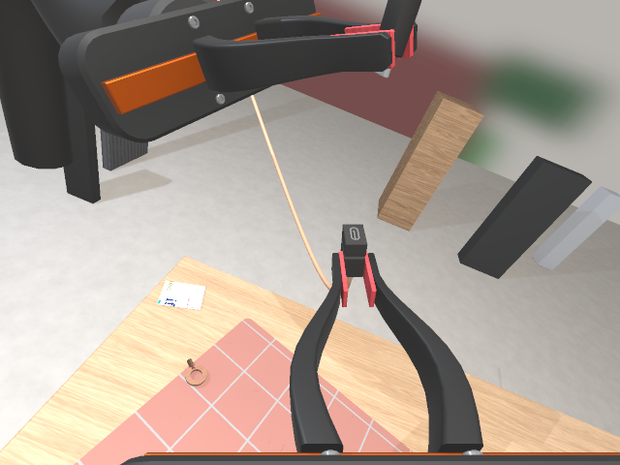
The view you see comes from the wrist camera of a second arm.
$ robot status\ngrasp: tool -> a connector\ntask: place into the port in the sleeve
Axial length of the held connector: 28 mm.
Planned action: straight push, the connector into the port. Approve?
No. Tilt the connector's tail end 12° left and 3° closer to the camera, pivoting on its tip. Twist it 19° clockwise, as seen from its tail end. Shift the connector 2.9 mm left and 5.3 mm closer to the camera. Then push it straight in.

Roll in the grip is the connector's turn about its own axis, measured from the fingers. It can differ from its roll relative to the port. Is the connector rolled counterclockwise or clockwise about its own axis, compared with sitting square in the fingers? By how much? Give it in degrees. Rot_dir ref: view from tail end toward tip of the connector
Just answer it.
32° clockwise

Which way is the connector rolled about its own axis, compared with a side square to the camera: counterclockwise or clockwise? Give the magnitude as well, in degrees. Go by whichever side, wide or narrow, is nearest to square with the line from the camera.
33° counterclockwise
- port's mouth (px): (354, 233)
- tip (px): (380, 74)
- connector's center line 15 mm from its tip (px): (396, 26)
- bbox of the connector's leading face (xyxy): [373, 71, 388, 78]
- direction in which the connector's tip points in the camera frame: [-0.21, 0.78, 0.59]
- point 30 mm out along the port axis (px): (360, 178)
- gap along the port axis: 69.9 mm
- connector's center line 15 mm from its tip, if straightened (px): (387, 25)
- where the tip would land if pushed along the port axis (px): (361, 227)
